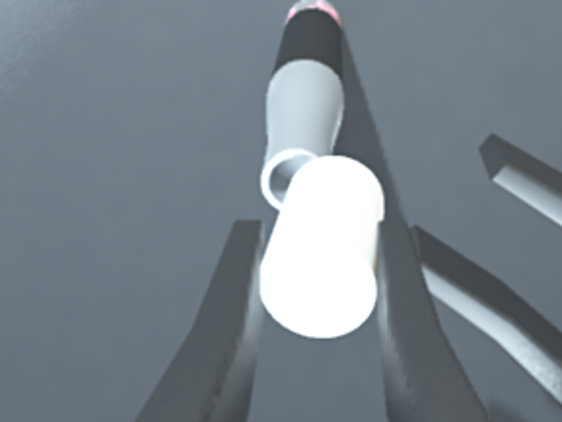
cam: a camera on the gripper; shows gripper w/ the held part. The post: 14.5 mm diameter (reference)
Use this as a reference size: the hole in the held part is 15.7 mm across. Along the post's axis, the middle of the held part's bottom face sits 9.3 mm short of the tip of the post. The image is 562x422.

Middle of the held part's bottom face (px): (336, 199)
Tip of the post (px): (296, 183)
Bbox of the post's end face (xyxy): [261, 151, 330, 214]
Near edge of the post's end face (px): (297, 151)
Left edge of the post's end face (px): (261, 181)
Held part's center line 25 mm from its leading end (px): (318, 278)
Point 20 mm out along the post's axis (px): (290, 236)
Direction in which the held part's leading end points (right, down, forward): [0.12, -0.27, 0.95]
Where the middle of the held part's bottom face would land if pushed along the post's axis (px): (335, 177)
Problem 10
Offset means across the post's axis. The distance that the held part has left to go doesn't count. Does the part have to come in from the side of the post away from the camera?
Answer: No
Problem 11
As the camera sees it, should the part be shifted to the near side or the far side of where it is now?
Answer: the far side
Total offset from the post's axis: 0.0083 m
